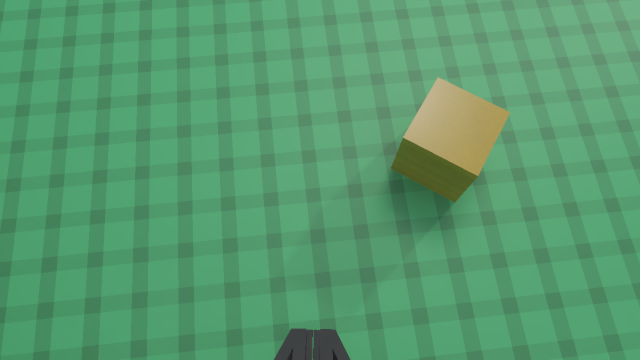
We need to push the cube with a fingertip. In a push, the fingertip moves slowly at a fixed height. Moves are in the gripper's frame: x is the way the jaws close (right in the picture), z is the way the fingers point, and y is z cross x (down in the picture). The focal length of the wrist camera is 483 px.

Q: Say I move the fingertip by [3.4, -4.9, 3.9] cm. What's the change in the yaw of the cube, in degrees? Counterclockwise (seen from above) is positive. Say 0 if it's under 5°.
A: -27

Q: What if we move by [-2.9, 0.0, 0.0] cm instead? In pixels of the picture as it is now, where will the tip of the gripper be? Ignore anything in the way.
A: [203, 338]

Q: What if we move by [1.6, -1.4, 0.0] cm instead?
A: [376, 294]
